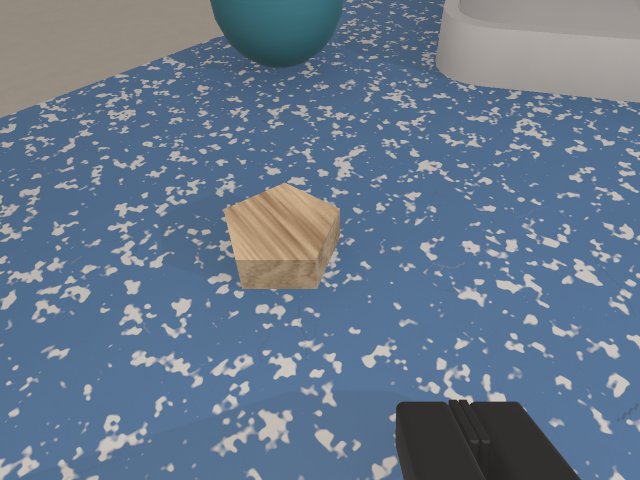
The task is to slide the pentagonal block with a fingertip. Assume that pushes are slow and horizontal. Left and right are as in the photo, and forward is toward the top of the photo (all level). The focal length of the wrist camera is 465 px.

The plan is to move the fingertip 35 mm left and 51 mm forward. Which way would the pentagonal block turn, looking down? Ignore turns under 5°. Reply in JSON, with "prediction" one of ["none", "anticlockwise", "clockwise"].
{"prediction": "none"}

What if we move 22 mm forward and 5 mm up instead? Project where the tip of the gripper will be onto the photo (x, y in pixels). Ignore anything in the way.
(442, 326)

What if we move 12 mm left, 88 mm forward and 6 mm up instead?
(370, 161)

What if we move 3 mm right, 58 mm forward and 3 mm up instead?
(429, 227)

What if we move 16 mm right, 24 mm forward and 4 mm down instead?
(496, 338)

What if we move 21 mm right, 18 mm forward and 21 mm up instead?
(554, 297)

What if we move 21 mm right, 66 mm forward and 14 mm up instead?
(490, 182)
